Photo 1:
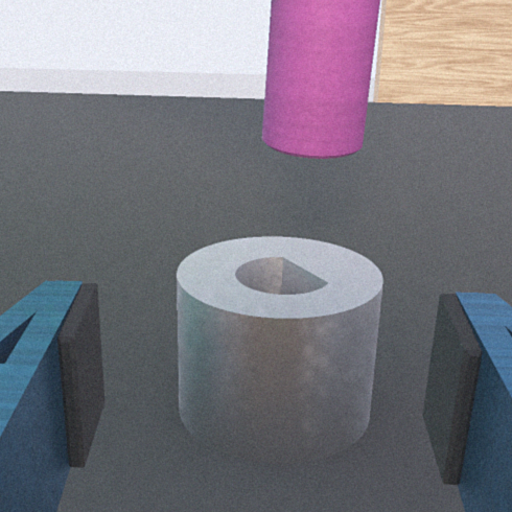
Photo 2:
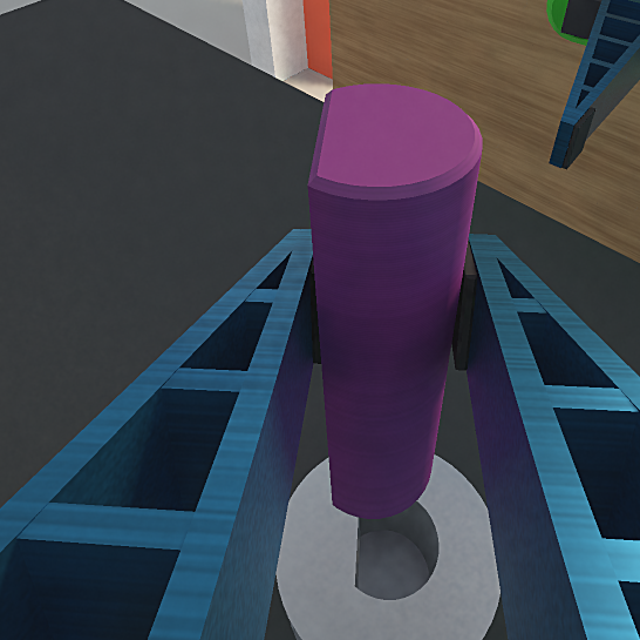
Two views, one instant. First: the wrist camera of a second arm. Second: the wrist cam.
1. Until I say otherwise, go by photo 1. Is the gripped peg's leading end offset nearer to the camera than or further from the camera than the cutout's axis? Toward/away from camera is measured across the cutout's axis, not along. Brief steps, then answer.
Photo 1: tip at [312, 143], cutout at [282, 274]
Photo 2: tip at [370, 459], cutout at [386, 541]
Let g be the gap along the axis, d the offset away from photo 1's camera, and s the offset to the right in photo 1
s ≈ 6.4 mm
In photo 1 it looks 35.6 mm out along the axis: 0.92 g + 0.4 d - 0.01 s = 35.6
In photo 2 it looks 16.0 mm out along the axis: 0.31 g - 0.79 d + 0.53 s = 16.0
Solving: g = 39.0 mm, d = -0.6 mm
Answer: nearer
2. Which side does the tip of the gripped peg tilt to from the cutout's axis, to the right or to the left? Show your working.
Tip at [312, 143]
30 mm back along its center line: [323, 27]
If it were straight, that would be at [318, 26]
The difference has a component of 4.5 px to the right
At about 4.0 px/mm, that's 4.5 / 4.0 = 1.1 mm
Its rear end leans asin(1.1 / 30) = 2° that way, so its tip points to the left
Answer: left
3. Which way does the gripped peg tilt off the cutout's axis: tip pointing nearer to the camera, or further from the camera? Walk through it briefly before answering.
If it were straight, the gripped peg would be seen about 76° from end-on
It's seen about 73° from end-on
Its rear end leans 76 - 73 = 3° nearer to the camera, so its tip points further from the camera
Answer: further
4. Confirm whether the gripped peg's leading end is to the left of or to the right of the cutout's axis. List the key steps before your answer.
Tip at [312, 143], cutout at [282, 274]
Gap along the axis ≈ 39.1 mm
Pushed straight in, it lands at [304, 276]
Its miss has a component of 22.2 px to the right
Scale that way ≈ 3.47 px/mm
Offset = 22.2 / 3.47 = 6.4 mm
Answer: right
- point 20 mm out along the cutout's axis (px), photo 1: [285, 209]
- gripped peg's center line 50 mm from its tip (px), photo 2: [373, 312]
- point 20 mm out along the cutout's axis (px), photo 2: [388, 513]
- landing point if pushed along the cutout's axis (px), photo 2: [370, 522]
